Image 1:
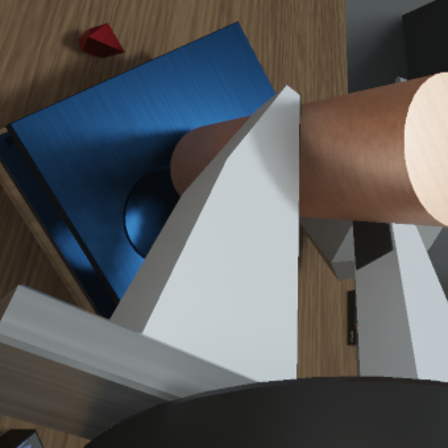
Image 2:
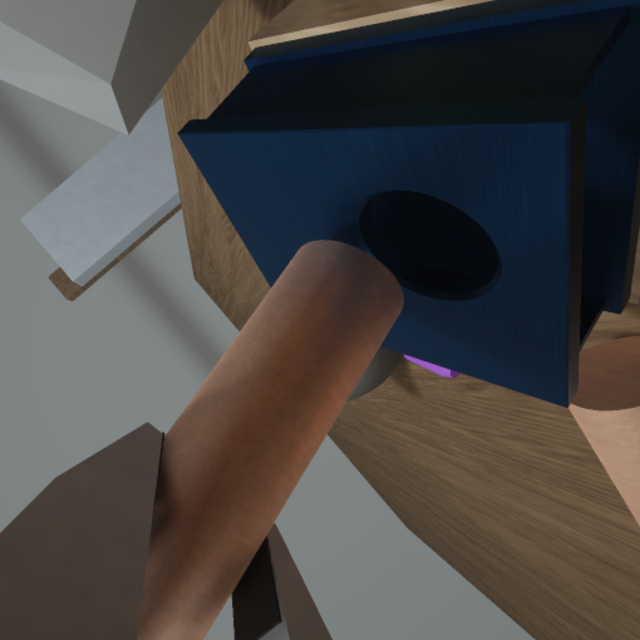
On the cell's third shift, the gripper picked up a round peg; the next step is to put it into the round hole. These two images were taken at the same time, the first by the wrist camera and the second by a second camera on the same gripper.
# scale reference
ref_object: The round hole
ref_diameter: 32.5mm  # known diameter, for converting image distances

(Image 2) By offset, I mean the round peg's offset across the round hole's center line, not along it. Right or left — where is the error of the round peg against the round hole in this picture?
Left
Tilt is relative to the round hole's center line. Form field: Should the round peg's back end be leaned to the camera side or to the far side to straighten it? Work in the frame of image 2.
The back end should be leaned 5° to the far side.
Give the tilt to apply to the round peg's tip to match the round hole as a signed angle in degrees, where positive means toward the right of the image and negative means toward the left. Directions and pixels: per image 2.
+3°
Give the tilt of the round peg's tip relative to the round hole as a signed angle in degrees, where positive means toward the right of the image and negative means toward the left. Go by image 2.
-3°
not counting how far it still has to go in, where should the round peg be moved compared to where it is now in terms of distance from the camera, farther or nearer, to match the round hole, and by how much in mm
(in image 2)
nearer, 17 mm
